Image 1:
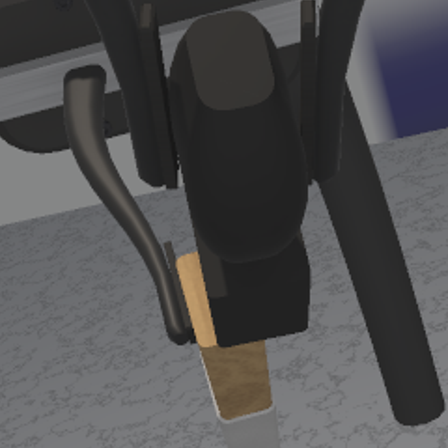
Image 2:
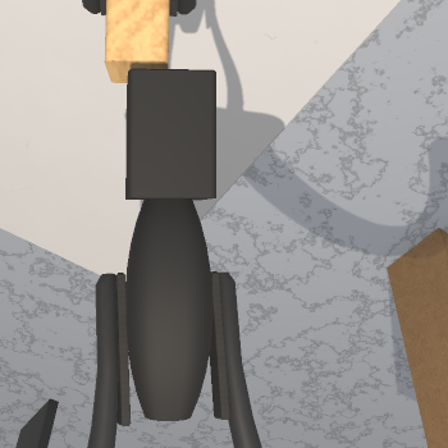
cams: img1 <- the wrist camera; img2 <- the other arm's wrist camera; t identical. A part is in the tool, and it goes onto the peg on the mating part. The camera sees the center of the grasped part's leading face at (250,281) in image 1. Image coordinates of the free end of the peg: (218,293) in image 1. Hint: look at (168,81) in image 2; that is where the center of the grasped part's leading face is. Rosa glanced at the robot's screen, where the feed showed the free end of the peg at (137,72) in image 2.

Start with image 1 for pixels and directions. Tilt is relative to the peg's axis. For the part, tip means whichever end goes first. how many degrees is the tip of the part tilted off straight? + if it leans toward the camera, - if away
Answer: -2°

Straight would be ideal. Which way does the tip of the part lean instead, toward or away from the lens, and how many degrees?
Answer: Away from the lens, 2°

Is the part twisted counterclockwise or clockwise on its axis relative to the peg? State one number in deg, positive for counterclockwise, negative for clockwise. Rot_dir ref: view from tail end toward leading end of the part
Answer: -4

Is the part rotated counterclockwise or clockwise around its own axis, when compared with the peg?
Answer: Clockwise

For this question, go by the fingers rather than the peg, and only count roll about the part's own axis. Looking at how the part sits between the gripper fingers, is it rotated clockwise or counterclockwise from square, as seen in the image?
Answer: Counterclockwise

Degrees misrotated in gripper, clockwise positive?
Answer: -11°

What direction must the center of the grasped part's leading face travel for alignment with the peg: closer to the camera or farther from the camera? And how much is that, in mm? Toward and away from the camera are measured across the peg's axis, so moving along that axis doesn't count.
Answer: 1 mm closer

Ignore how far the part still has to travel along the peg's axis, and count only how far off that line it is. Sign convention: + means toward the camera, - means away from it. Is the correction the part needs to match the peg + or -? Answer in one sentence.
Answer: The correction is +.

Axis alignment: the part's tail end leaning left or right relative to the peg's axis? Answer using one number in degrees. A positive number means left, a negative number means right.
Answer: -1
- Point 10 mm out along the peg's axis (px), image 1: (213,270)
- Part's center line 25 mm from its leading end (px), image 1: (245,219)
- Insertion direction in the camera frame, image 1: [0.05, 0.31, 0.95]
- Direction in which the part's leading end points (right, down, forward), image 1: [0.03, 0.28, 0.96]
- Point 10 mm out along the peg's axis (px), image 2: (136,120)
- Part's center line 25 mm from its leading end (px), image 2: (167,202)
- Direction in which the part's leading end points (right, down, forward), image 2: [0.01, -1.00, 0.07]
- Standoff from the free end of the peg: 2 mm
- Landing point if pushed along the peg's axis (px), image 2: (168,73)
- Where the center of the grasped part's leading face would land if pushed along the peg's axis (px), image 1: (251,285)

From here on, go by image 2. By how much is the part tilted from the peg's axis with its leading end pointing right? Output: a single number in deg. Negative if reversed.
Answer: -1

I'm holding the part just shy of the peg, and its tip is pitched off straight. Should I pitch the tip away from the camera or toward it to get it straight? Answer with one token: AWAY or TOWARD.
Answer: AWAY
